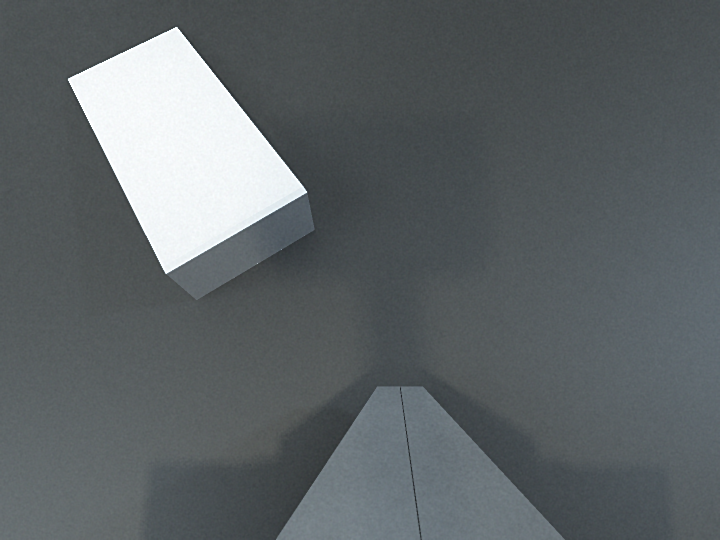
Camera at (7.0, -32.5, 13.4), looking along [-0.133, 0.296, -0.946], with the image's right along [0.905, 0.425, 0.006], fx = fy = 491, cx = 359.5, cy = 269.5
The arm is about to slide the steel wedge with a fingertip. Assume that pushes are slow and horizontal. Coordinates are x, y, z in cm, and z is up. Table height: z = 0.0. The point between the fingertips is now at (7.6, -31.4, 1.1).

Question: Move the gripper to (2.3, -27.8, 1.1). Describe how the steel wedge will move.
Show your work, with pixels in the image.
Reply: The push goes from (398, 405) to (277, 200).
In the image, it goes mostly up.
The center of mass is at (196, 166). Projected to the push's height, it's at (192, 161).
The push's line passes right of the center of mass.
Pushing up, right of the center of mass, turns it counterclockwise.
Answer: It slides, and turns counterclockwise by about 5° (seen from above).

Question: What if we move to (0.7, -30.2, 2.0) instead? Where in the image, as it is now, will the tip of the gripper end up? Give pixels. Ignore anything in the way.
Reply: (169, 240)

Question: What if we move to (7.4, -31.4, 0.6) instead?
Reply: (391, 404)
